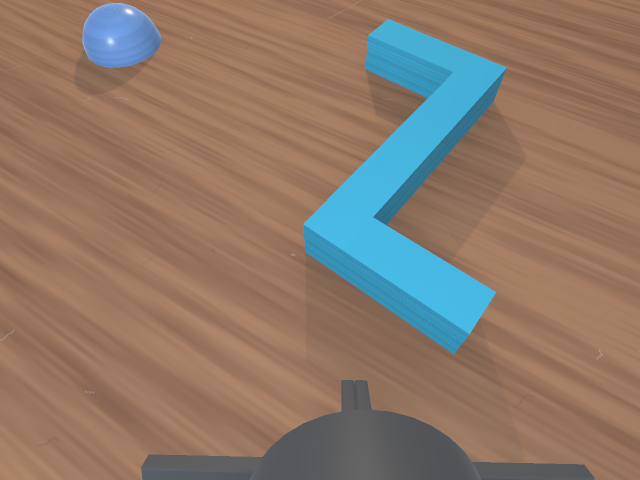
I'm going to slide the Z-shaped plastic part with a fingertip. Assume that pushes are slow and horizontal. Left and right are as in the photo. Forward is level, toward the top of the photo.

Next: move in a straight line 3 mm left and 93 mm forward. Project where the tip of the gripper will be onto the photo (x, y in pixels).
(339, 208)

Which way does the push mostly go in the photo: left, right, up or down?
up

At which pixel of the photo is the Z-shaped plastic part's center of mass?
(414, 152)

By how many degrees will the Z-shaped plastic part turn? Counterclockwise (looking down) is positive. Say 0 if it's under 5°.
-11
